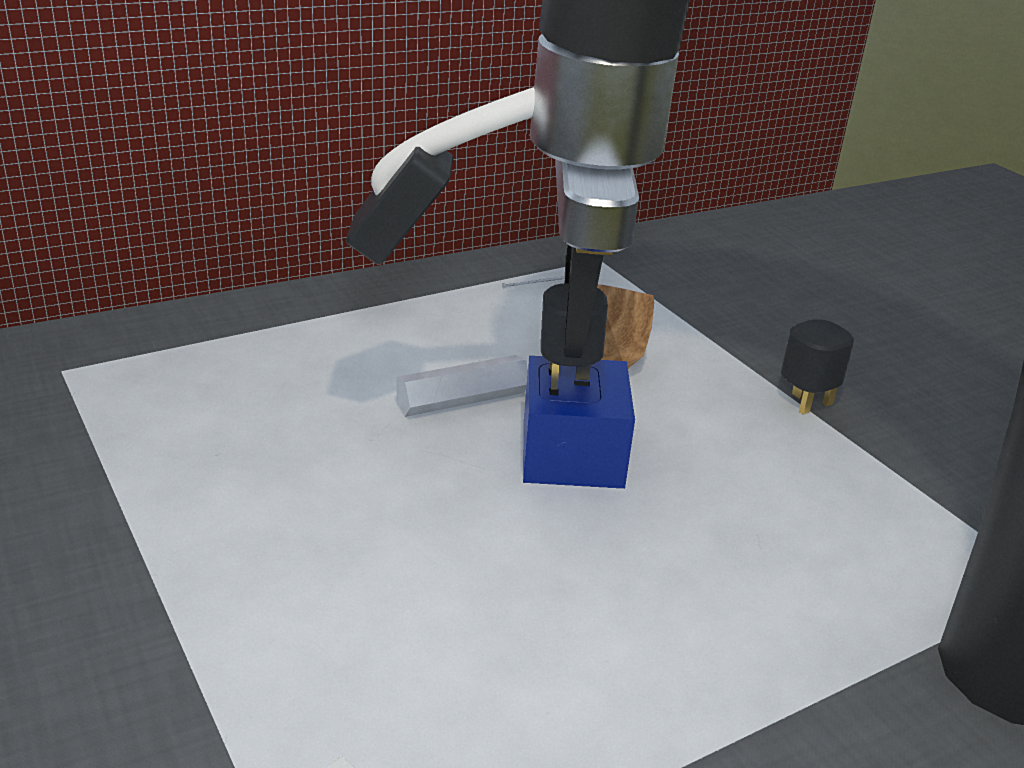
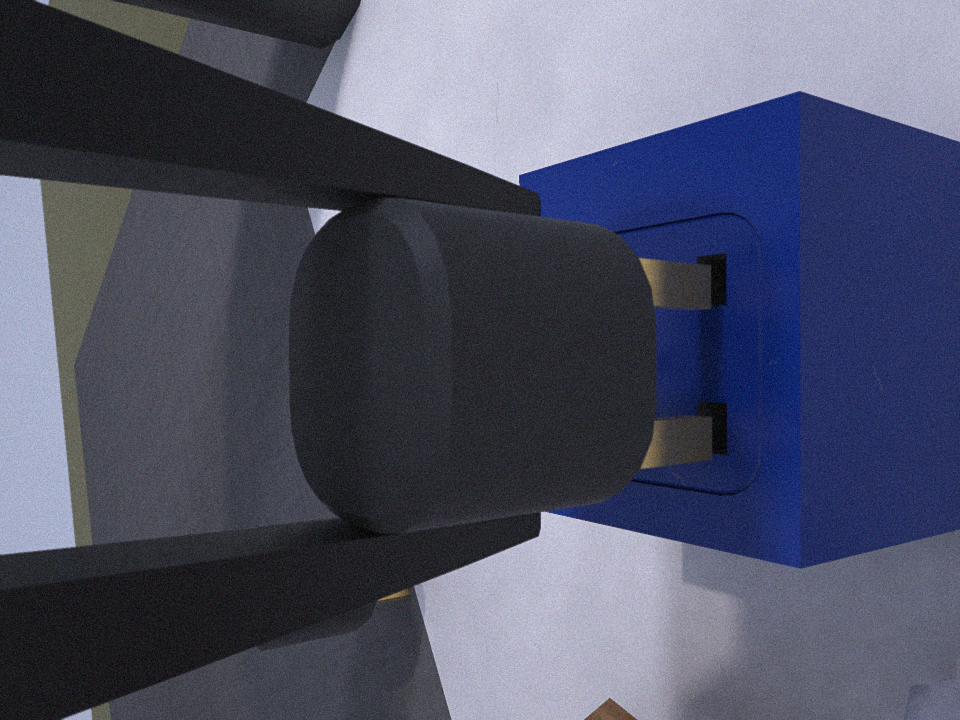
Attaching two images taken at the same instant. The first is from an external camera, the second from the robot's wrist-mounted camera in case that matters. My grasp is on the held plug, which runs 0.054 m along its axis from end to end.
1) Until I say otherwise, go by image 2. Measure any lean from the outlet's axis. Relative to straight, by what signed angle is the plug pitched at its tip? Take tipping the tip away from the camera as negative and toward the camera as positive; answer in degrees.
-2°

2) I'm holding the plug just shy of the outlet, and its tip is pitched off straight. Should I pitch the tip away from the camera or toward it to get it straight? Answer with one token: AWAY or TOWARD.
TOWARD

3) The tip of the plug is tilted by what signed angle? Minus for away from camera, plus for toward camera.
-2°

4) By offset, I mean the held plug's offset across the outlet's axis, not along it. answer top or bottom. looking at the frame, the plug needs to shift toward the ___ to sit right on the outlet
top
